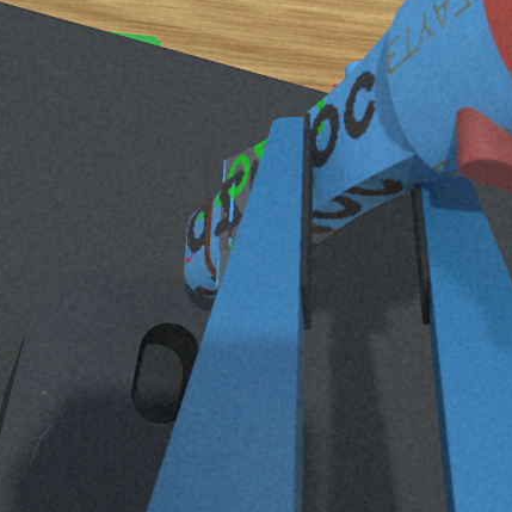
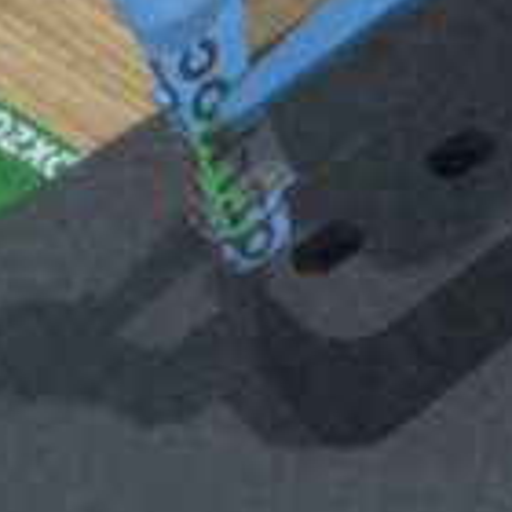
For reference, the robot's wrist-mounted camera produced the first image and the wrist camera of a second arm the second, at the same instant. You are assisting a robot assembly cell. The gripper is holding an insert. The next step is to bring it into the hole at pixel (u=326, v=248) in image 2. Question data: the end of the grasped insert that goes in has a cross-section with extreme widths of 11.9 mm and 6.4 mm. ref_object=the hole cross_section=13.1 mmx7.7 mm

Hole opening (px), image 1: (165, 372)
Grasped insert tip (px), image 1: (208, 253)
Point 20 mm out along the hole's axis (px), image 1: (203, 323)
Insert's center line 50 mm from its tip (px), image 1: (447, 77)
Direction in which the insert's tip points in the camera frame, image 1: [-0.57, 0.39, 0.72]
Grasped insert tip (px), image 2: (257, 244)
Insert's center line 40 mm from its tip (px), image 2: (195, 42)
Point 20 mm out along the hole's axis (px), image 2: (319, 170)
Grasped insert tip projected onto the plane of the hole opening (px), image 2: (263, 286)
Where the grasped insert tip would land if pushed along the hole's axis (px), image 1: (187, 284)

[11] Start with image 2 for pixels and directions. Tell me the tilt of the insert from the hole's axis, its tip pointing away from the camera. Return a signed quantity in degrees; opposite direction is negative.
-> -9.6

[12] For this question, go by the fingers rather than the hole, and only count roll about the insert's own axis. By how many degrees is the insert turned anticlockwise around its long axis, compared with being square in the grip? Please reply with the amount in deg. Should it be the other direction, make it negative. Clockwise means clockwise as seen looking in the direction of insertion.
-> -2.4

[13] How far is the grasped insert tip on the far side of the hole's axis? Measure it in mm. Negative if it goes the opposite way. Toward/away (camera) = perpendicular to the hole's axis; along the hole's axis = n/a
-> -6.1

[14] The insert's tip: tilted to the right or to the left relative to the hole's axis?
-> Right

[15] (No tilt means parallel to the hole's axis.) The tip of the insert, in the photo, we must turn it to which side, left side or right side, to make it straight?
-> left

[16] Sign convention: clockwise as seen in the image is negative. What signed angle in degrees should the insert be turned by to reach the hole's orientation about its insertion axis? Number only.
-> -5.4

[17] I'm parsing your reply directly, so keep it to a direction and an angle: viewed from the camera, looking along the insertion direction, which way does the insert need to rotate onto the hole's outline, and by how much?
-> clockwise 5.4°
